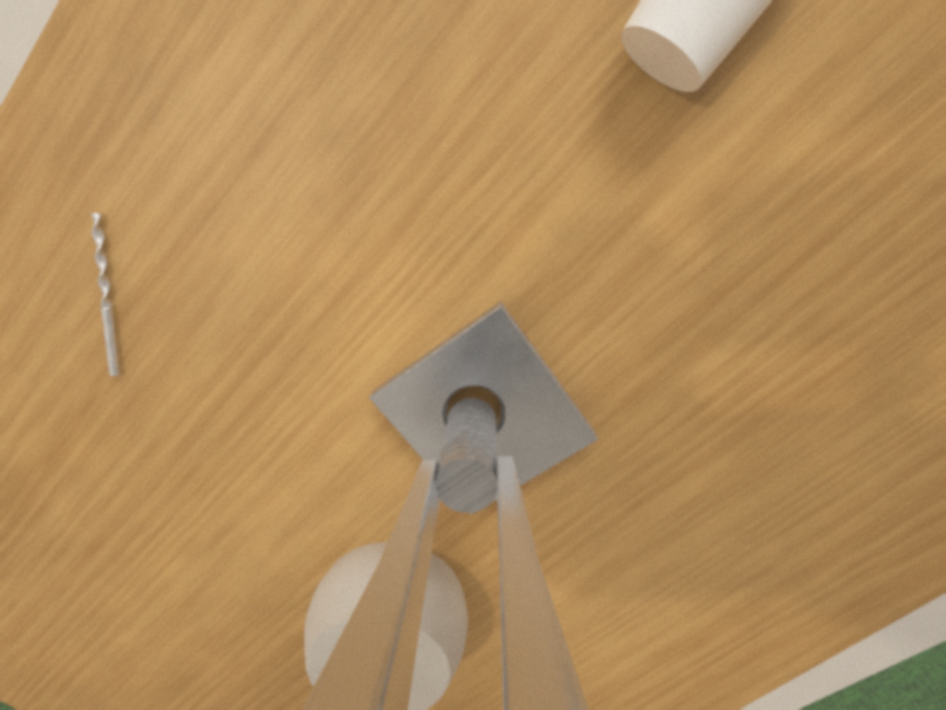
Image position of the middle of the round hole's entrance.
(474, 414)

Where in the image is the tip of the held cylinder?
(471, 420)

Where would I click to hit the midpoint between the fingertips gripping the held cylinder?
(468, 473)

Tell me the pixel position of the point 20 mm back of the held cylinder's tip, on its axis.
(469, 449)

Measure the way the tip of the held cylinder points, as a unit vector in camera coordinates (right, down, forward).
[0.03, -0.30, 0.95]

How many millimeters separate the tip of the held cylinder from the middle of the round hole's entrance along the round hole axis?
0.5 mm

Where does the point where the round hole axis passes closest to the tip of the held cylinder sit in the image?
(474, 414)

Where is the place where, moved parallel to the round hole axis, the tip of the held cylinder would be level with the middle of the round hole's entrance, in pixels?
(471, 419)

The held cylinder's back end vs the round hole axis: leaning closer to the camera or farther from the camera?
Closer

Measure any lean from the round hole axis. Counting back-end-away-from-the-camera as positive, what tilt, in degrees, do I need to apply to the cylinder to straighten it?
2.2 degrees

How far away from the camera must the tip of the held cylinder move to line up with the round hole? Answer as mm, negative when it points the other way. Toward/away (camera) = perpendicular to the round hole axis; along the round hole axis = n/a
-1.9

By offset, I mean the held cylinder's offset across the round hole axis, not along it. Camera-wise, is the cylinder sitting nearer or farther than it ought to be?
farther
